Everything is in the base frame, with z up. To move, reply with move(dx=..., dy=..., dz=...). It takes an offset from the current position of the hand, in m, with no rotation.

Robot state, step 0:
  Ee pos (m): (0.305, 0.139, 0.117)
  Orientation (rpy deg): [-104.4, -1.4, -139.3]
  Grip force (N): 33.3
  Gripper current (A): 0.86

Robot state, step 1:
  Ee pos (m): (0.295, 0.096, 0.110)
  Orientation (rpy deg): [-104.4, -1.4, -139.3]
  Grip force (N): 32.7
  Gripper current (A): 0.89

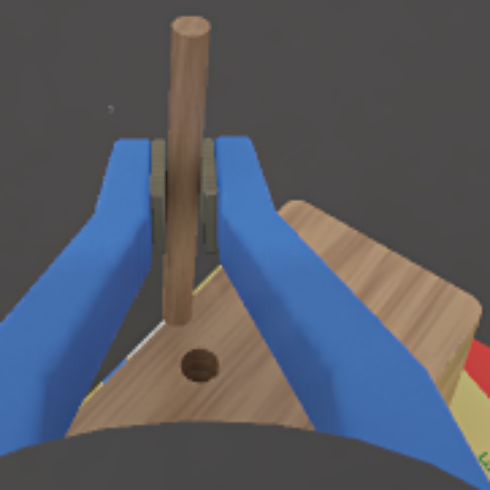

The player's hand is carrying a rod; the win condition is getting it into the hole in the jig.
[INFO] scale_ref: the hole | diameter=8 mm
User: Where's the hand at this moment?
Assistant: (0.295, 0.096, 0.110)
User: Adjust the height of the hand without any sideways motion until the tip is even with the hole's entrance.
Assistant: move(dx=0.000, dy=0.000, dz=-0.006)
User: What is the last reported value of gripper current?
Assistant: 0.89 A
